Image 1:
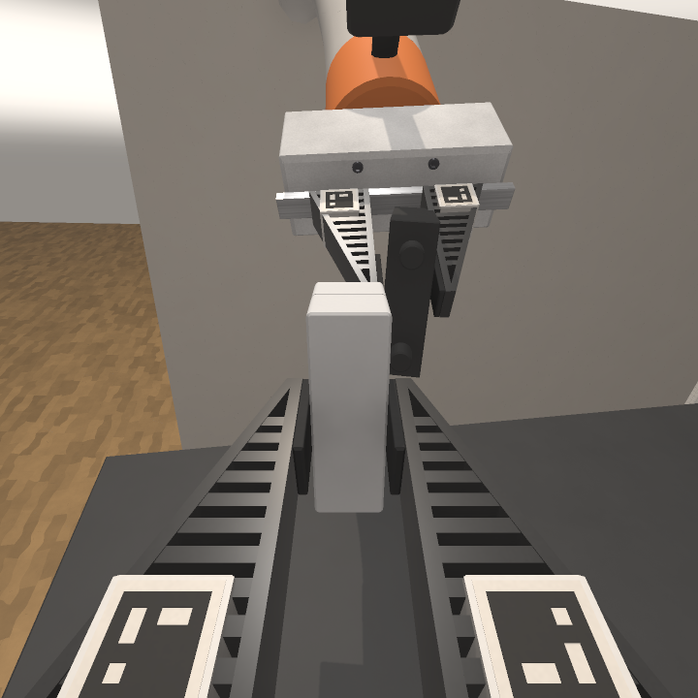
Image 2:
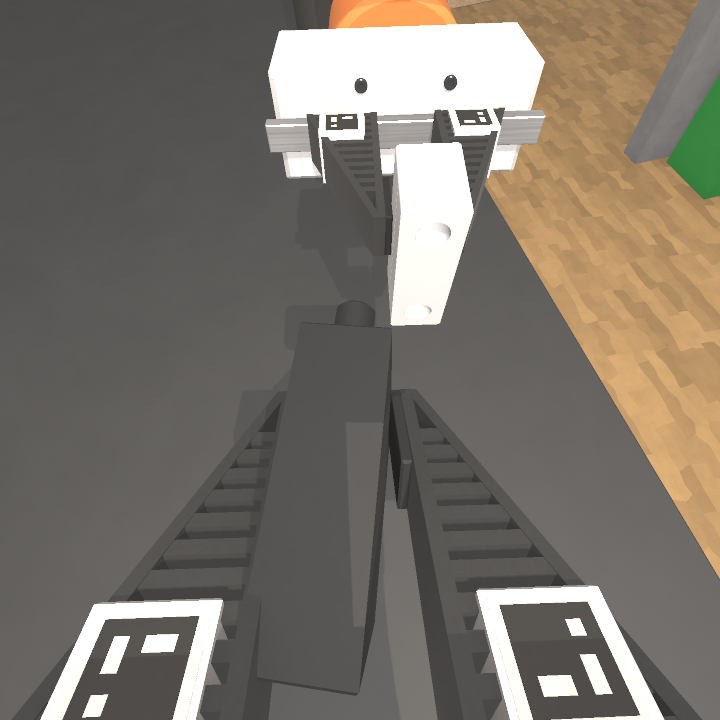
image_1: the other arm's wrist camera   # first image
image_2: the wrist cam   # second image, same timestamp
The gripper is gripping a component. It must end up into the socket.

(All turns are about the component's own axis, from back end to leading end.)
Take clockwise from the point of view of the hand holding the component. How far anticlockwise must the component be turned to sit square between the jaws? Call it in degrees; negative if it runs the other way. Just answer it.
-5
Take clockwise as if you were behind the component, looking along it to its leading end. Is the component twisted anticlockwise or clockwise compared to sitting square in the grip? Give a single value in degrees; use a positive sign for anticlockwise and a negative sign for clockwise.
5
